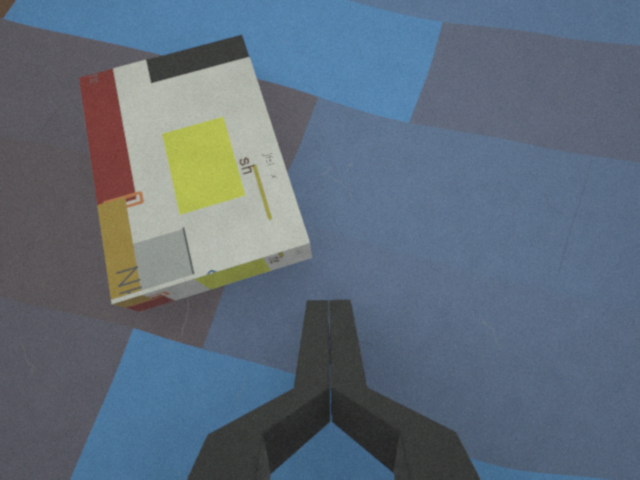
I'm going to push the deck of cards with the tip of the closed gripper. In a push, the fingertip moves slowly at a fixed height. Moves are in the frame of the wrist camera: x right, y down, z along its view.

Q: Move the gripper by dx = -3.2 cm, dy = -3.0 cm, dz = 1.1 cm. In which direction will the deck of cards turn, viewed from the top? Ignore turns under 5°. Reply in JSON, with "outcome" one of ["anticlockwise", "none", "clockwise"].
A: {"outcome": "none"}

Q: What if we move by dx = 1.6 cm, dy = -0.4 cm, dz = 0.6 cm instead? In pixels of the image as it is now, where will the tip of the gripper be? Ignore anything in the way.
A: (378, 300)
